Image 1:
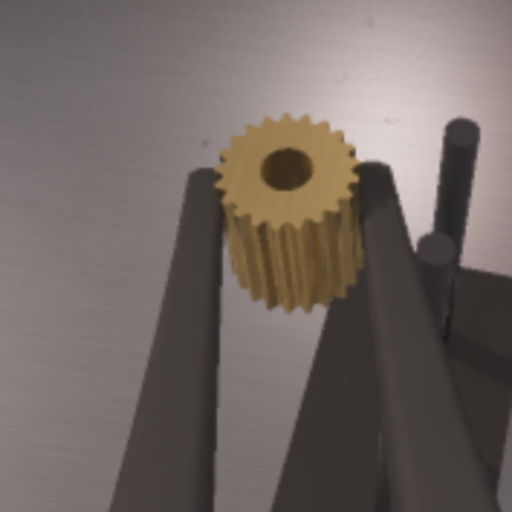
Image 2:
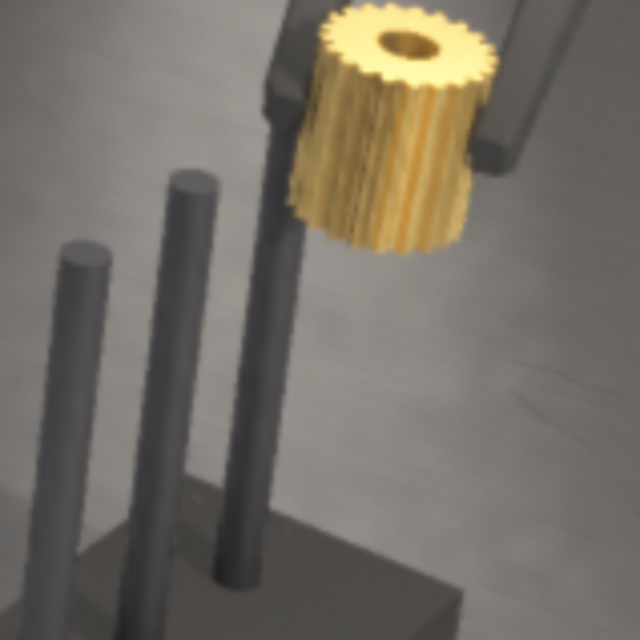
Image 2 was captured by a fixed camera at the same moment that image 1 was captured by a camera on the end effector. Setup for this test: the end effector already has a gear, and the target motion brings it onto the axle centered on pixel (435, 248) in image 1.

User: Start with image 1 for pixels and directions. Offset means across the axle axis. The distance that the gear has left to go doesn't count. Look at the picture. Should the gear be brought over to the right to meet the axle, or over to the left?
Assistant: right
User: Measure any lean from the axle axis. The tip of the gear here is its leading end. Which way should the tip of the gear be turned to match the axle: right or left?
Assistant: Left
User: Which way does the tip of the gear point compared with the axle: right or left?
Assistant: Right
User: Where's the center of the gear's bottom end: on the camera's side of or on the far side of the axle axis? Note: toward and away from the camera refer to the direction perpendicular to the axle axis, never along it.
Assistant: Camera's side
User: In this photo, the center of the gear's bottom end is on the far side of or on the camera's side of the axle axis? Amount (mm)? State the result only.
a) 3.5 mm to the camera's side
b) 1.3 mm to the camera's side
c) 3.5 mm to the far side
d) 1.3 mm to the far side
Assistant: a
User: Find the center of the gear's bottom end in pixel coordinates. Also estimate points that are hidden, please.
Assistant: (297, 256)
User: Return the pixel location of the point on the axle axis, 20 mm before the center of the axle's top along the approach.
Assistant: (445, 171)
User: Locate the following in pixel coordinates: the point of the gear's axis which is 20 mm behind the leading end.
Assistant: (288, 180)
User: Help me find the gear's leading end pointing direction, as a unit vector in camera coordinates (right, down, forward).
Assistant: [0.07, 0.62, 0.78]
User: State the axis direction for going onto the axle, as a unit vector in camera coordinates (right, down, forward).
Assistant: [0.02, 0.63, 0.78]
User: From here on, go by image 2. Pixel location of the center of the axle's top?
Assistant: (194, 181)
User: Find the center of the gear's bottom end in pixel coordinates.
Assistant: (375, 211)
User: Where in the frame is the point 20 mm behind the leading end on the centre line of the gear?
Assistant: (404, 65)
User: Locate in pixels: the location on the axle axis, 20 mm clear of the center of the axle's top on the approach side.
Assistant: (212, 34)
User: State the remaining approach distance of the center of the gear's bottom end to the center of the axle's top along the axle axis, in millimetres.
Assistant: 0.7 mm
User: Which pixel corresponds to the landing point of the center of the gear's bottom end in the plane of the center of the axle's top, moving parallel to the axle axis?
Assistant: (374, 216)
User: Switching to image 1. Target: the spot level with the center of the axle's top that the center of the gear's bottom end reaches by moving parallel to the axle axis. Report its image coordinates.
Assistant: (297, 259)
